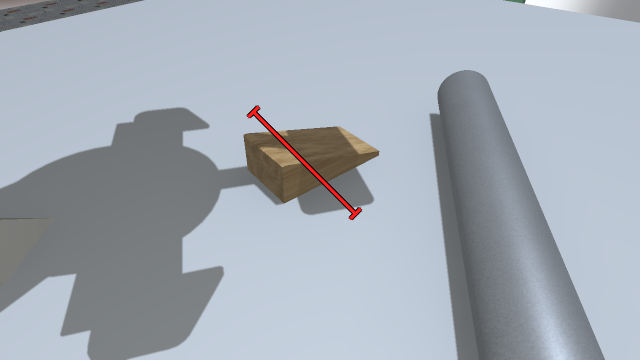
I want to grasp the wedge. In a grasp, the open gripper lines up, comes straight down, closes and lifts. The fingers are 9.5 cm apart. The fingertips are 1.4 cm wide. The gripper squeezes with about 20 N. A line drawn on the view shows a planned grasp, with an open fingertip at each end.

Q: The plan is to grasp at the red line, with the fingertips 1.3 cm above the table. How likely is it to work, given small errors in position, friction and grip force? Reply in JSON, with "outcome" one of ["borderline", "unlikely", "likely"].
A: {"outcome": "likely"}
